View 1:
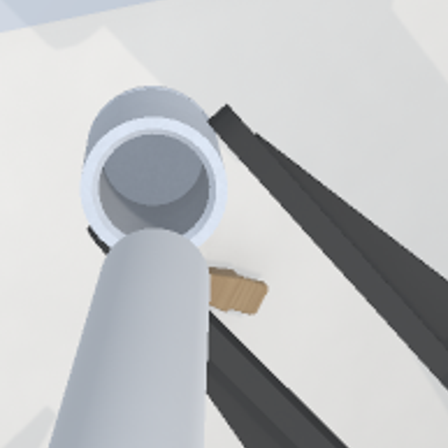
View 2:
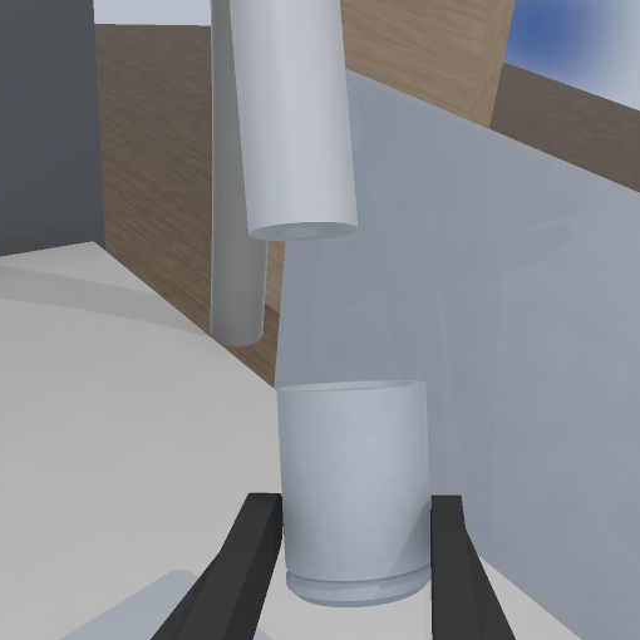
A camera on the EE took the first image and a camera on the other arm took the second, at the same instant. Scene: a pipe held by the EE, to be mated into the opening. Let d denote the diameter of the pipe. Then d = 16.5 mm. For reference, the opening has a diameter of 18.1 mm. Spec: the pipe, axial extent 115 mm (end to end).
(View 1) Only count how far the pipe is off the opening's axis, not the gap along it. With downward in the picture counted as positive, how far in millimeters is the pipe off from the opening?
+8.4 mm
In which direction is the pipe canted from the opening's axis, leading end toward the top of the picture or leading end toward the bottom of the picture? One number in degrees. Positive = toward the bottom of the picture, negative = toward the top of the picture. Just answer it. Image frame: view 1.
0
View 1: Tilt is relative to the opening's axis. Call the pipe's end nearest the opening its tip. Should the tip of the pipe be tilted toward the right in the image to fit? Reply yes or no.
no
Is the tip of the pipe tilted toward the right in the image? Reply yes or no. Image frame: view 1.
yes
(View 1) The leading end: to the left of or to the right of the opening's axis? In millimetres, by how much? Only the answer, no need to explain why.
left, 0.3 mm
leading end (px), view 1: [155, 281]
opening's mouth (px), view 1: [154, 190]
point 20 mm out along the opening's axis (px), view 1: [155, 220]
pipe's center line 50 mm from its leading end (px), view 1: [135, 399]
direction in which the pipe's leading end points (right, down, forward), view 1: [-0.02, -0.33, 0.95]
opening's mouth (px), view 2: [351, 385]
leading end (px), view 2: [303, 232]
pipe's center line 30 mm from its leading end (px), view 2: [287, 34]
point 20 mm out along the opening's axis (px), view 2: [346, 261]
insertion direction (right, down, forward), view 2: [0.04, 1.00, 0.06]
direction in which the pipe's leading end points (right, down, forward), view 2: [0.08, 1.00, 0.02]
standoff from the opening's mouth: 24.1 mm
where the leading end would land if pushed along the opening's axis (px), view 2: [311, 389]
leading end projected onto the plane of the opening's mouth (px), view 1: [153, 240]
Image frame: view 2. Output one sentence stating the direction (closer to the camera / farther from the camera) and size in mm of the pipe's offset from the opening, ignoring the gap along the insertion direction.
The pipe is 5.6 mm closer to the camera.
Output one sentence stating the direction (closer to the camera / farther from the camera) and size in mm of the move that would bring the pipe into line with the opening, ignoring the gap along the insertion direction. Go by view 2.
Move it 5.6 mm farther from the camera.
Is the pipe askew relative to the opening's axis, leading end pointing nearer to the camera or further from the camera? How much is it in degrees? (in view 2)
nearer, 3°
